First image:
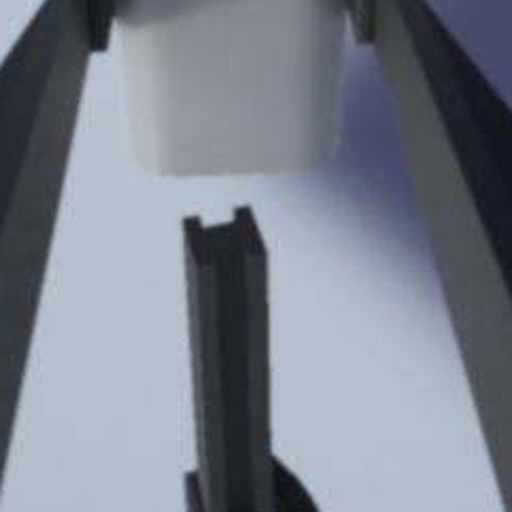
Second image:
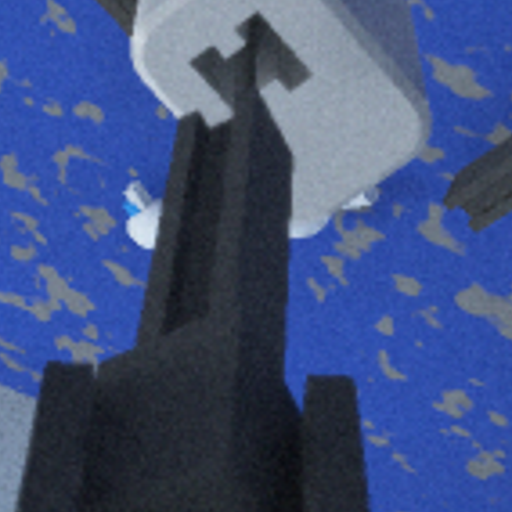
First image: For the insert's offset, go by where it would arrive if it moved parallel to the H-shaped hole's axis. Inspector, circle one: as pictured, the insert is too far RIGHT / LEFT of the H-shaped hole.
Left
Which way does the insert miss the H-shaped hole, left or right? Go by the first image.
left
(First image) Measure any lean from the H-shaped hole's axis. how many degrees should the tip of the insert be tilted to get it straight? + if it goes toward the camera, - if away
+3.4°
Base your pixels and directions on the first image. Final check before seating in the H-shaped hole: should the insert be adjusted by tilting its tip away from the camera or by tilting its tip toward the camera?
It should be adjusted by tilting its tip 3.4° toward the camera.
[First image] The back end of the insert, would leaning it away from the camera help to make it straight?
Yes
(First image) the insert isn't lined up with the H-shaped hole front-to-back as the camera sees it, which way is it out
forward, toward the camera
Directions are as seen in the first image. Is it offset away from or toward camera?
Toward
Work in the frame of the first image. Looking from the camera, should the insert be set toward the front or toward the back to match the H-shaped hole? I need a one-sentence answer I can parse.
It should be set toward the back.
